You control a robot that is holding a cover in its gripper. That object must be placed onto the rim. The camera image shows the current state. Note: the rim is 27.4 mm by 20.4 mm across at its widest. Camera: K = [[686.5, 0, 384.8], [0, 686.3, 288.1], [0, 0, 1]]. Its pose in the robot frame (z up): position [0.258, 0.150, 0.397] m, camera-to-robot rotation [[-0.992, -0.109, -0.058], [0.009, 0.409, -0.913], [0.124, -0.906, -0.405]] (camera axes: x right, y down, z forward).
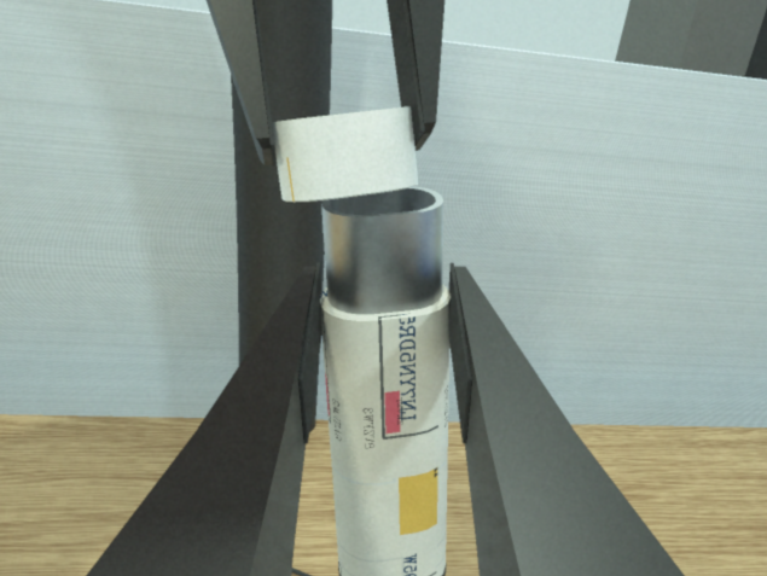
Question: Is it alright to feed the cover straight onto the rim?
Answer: No. Swing the cover's back end 5° right and 11° toward the camera, pivoting on its leading end. Move the cover 7.1 mm right and 0.9 mm away from the camera. Then slide it straight on.
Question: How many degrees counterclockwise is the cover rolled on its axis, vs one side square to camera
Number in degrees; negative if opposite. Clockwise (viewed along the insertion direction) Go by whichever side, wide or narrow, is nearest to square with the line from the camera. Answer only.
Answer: 6
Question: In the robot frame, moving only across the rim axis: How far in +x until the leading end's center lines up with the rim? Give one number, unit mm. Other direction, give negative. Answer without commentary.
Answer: -7.0
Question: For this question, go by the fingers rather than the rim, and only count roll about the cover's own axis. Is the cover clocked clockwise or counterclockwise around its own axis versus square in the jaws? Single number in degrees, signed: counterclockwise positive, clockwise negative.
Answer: 0
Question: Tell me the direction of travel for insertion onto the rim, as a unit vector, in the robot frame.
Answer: [-0.15, -0.02, -0.99]
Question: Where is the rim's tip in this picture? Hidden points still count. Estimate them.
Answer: [382, 200]
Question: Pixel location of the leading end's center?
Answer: [350, 191]
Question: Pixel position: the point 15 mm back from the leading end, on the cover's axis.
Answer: [341, 122]
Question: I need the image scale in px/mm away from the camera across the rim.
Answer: 1.4
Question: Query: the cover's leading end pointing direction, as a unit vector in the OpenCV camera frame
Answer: [0.11, 0.96, 0.24]
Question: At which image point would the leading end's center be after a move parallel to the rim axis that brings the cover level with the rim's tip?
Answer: [350, 202]
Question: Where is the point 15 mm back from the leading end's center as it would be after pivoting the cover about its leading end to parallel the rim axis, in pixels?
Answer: [347, 123]
